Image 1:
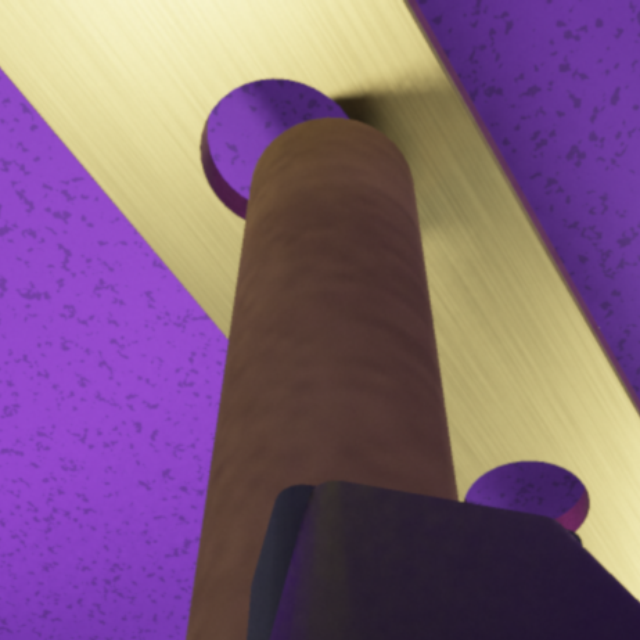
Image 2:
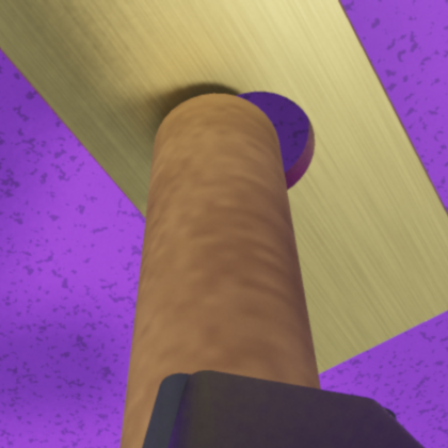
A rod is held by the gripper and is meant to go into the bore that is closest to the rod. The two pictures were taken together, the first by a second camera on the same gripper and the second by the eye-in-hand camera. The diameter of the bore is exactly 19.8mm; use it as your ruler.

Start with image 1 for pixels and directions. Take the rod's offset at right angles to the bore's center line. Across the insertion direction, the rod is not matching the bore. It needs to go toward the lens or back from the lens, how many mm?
Toward the lens, 1 mm.
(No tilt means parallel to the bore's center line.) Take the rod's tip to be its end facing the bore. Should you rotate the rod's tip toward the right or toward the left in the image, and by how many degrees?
Toward the right, 5°
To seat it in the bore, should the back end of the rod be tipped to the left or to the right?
left
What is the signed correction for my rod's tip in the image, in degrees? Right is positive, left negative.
5°
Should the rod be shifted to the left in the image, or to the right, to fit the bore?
It should be shifted to the left.
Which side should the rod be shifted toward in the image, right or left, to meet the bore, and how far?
Left, 7 mm
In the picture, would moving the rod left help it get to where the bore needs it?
Yes
